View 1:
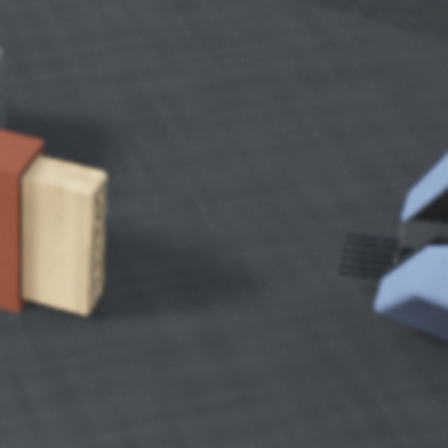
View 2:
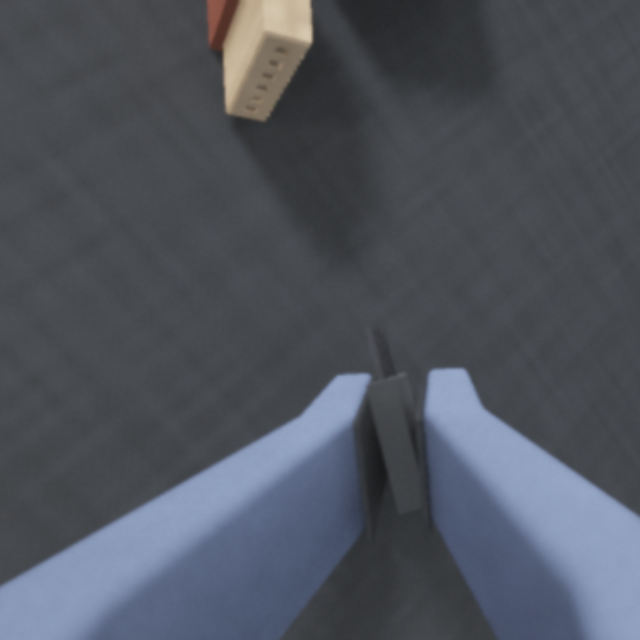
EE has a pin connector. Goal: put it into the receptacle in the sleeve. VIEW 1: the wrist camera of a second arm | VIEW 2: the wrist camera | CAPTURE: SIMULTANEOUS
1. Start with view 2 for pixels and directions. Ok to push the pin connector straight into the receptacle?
No. Tilt the pin connector's tail end 12 degrees left and 4 degrees towards the camera, pivoting on its tip. Twist it 32 degrees clockwise, as seen from its tail end. Move the pin connector 15 mm left and 7 mm towards the camera. Then push it straight in.
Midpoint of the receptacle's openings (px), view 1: (97, 245)
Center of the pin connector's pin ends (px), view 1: (342, 251)
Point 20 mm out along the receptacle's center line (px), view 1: (216, 276)
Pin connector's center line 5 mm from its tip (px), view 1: (373, 255)
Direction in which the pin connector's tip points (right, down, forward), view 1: [-0.99, -0.12, 0.11]
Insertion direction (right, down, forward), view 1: [-0.93, -0.25, 0.27]
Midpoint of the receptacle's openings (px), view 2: (265, 83)
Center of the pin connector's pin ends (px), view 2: (375, 327)
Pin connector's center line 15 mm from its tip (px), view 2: (397, 416)
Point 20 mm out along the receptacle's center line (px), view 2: (271, 215)
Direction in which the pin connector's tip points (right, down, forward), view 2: [-0.24, -0.97, -0.07]
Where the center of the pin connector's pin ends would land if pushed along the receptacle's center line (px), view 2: (363, 111)
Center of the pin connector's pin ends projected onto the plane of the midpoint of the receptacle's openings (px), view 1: (133, 199)
